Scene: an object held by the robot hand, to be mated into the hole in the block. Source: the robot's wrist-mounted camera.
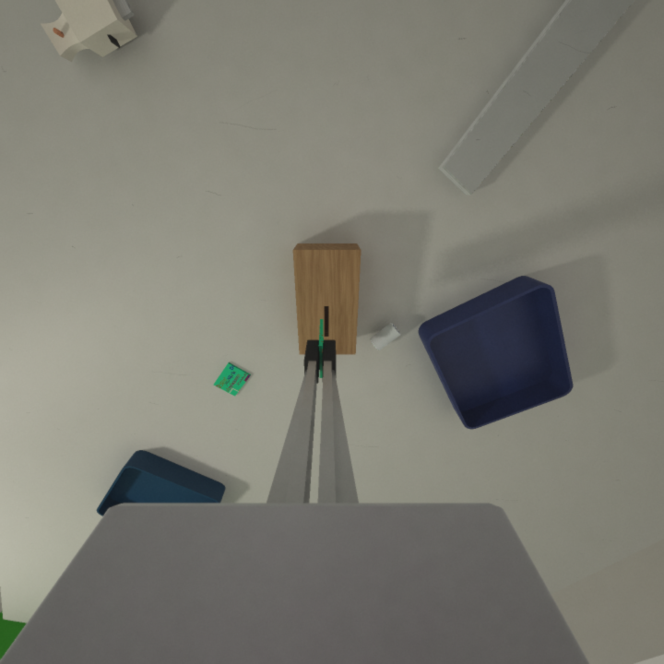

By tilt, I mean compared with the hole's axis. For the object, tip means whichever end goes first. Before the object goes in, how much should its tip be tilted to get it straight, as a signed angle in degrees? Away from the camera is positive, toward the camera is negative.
+3.8°
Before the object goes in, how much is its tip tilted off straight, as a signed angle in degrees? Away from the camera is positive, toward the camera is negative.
-3.8°
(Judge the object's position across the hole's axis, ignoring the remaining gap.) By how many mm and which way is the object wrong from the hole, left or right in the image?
3 mm left
